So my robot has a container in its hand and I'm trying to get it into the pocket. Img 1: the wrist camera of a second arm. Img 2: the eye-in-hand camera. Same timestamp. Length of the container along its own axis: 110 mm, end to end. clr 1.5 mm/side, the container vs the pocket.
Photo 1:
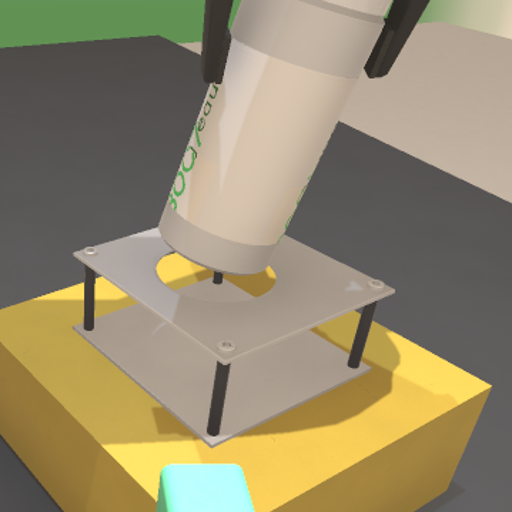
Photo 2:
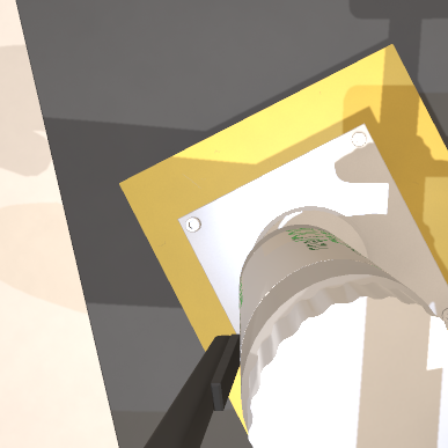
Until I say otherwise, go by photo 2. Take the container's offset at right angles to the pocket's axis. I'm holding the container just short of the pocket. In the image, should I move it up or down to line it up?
up
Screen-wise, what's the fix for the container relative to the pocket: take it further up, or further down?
Take it further up on the screen.
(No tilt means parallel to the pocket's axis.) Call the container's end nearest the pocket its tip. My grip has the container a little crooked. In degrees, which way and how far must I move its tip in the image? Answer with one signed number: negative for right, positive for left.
-14.8°
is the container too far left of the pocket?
yes
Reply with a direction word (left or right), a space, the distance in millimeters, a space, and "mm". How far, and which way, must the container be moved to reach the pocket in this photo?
right 4 mm
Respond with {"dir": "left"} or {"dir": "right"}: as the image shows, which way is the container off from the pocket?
{"dir": "left"}
